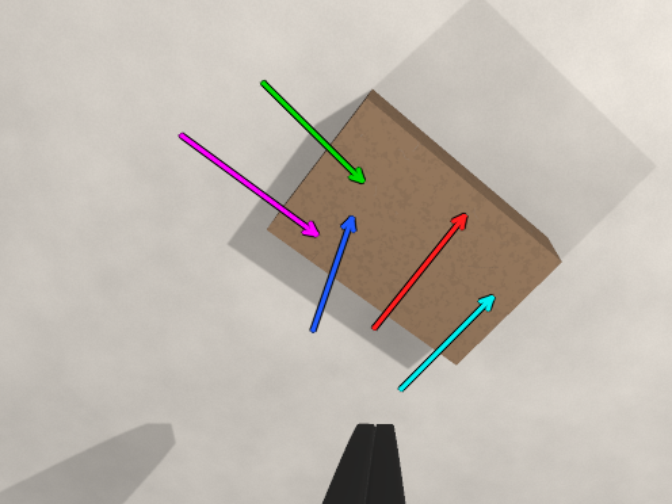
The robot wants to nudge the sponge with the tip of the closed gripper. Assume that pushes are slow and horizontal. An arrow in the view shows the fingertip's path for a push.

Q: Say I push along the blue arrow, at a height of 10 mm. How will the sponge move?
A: It slides, and turns clockwise by about 25° (seen from above).
